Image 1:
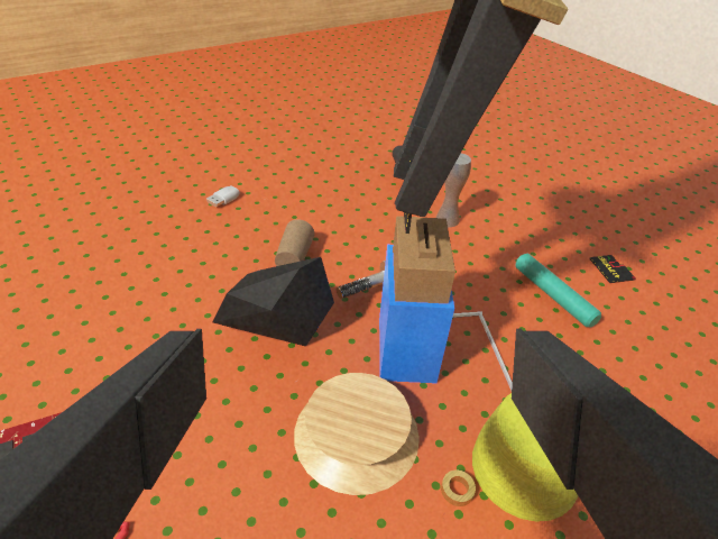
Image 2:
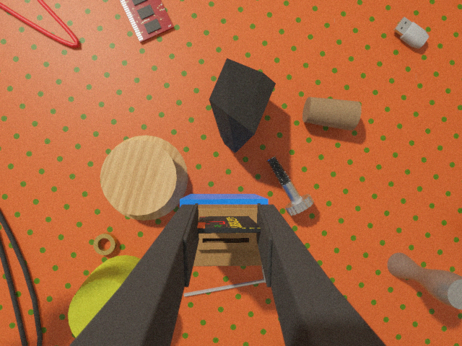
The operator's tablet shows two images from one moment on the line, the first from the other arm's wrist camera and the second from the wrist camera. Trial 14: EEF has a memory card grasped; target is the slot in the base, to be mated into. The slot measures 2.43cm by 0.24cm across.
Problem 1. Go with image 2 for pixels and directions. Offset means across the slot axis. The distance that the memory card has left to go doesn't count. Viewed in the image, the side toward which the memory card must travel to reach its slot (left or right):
Right

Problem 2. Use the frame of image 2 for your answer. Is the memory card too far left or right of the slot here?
left

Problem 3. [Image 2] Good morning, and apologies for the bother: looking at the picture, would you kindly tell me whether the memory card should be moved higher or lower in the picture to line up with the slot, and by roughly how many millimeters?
Lower, by 13 mm

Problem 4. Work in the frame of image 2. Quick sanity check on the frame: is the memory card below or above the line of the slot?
Above

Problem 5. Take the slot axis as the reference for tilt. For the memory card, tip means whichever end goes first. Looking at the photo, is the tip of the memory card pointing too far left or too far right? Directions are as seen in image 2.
It's pointing too far left.

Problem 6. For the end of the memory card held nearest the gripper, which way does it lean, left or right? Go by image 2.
right

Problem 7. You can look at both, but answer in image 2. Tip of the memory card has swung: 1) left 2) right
1
